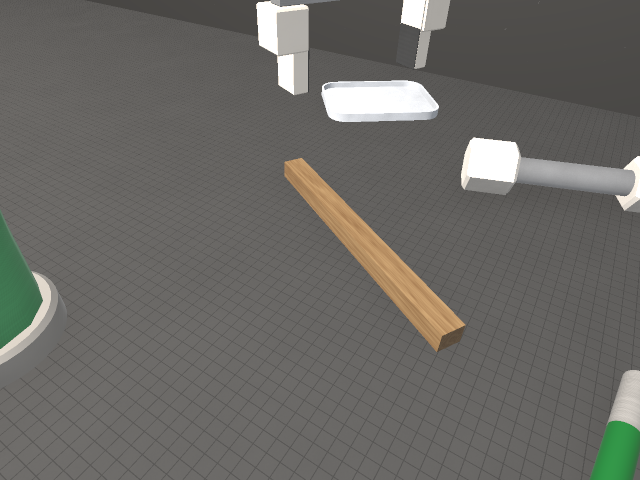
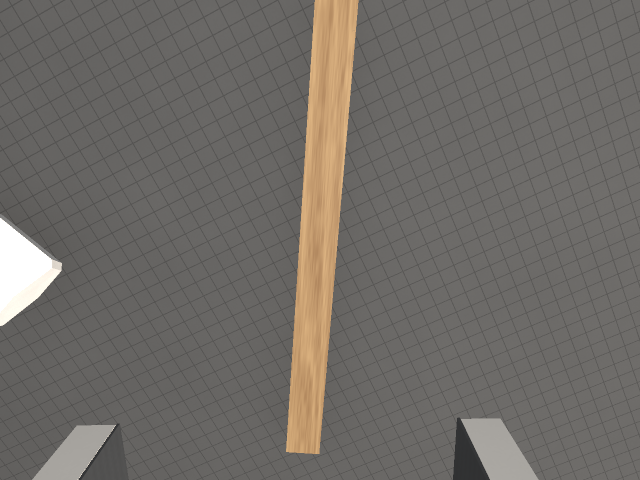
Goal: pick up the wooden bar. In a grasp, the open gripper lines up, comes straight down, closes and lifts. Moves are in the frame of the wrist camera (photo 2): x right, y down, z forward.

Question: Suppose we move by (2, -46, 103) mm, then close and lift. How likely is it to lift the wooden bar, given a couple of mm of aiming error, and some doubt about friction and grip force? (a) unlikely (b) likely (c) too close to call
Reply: c

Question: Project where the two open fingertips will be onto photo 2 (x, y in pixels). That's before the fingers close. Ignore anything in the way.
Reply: (222, 261) and (395, 257)

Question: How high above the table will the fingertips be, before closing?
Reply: 16 mm
